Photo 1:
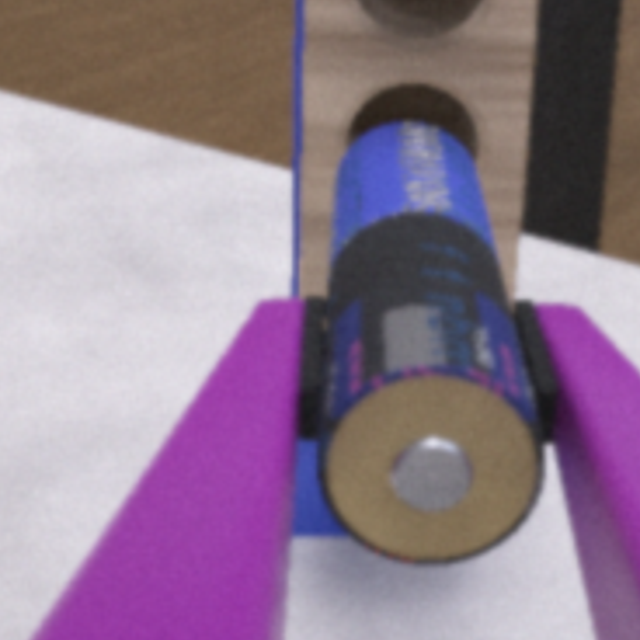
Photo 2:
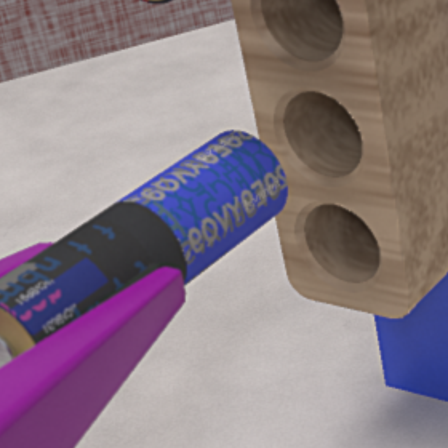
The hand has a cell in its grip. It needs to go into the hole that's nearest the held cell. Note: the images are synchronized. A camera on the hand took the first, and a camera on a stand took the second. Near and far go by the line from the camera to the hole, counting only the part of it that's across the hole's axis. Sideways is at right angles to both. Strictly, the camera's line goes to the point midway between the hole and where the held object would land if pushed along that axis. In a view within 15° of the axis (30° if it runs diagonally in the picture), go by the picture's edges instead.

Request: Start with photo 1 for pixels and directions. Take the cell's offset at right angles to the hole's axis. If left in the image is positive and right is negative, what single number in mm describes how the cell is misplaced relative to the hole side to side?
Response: +1.7 mm

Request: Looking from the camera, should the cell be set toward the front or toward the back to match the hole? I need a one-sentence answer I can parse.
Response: It should be set toward the back.
